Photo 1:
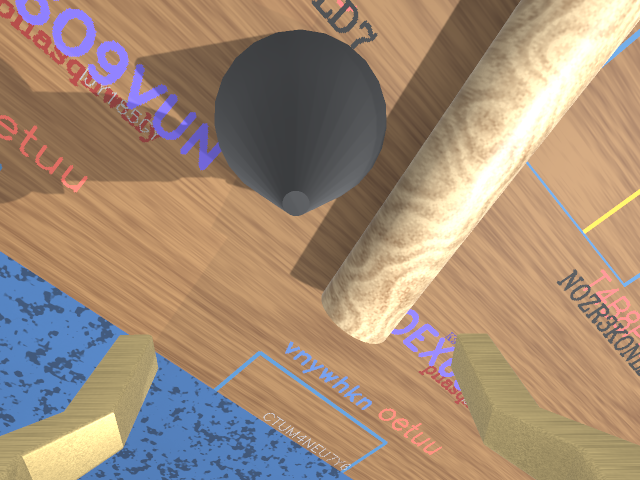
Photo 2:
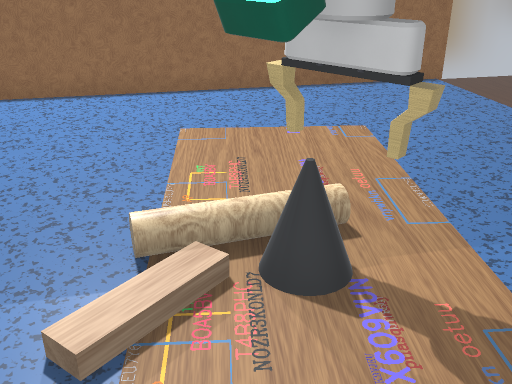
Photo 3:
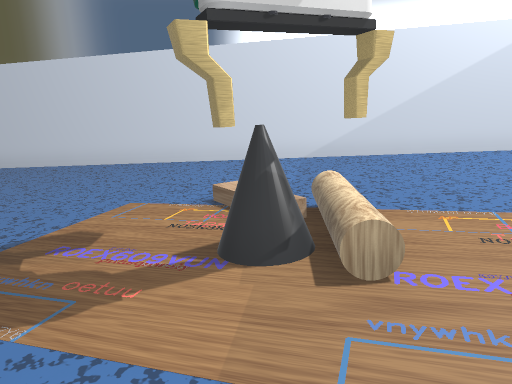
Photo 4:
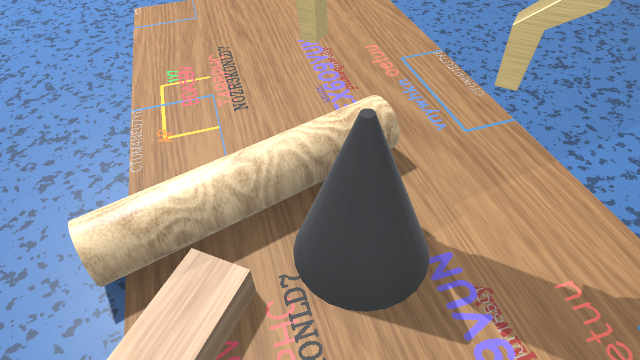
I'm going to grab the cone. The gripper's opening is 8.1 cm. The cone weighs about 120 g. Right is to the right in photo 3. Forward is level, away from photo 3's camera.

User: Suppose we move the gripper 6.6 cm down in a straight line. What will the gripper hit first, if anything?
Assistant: The rod
